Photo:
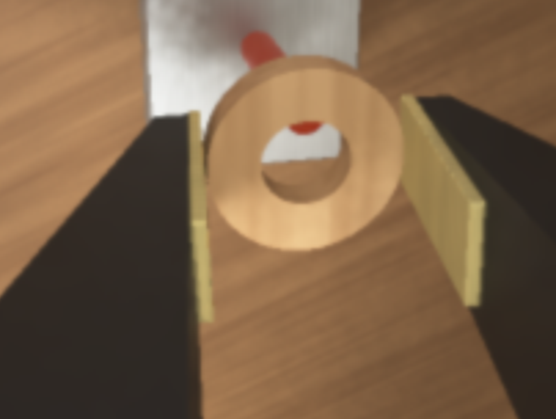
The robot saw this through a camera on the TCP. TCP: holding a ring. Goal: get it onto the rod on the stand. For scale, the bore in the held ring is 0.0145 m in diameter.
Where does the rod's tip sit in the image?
(305, 114)

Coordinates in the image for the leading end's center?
(297, 145)

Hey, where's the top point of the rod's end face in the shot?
(307, 94)

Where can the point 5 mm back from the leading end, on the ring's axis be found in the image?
(303, 158)

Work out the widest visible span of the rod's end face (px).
44 px

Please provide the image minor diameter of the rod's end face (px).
40 px

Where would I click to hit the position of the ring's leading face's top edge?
(303, 54)

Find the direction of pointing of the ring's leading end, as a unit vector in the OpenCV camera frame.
[-0.09, -0.43, 0.90]

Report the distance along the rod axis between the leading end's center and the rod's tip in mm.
7.3 mm

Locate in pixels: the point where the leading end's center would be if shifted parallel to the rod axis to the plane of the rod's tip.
(287, 130)

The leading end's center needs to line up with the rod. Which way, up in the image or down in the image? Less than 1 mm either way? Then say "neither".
Up

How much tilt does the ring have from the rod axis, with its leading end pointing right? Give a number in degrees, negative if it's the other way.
1

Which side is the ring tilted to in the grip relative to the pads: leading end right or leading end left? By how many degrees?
Left, 5°

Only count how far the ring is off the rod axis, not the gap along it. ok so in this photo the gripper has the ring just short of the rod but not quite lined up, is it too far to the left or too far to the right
too far to the left

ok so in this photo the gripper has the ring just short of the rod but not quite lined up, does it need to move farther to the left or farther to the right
farther to the right
